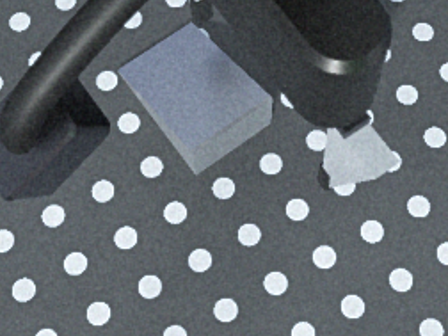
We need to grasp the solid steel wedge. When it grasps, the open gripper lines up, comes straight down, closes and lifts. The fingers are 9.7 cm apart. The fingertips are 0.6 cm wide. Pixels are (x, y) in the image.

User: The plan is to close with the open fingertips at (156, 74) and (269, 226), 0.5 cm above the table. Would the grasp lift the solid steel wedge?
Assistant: No.
